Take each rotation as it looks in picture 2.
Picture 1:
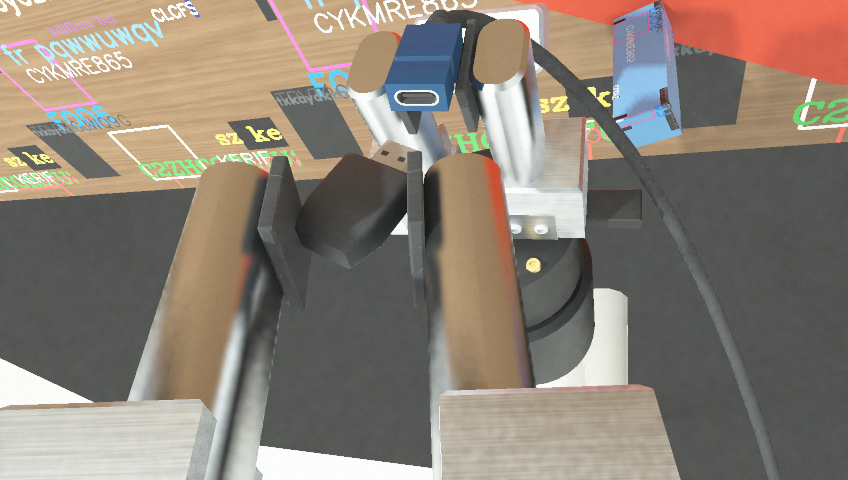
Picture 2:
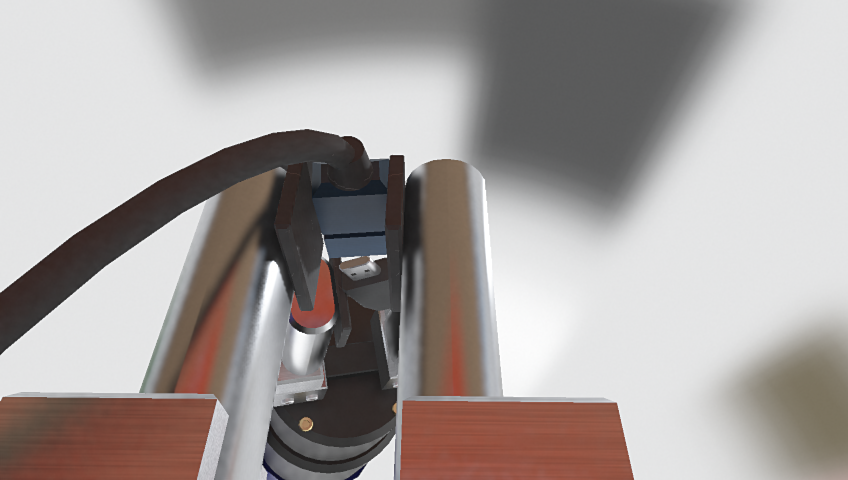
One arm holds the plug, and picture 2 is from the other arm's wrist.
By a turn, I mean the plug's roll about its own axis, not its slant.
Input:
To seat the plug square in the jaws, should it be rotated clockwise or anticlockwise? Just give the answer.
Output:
Anticlockwise
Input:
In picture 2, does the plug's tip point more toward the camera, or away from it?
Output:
Toward
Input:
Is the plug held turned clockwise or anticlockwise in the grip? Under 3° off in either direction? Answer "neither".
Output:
Clockwise
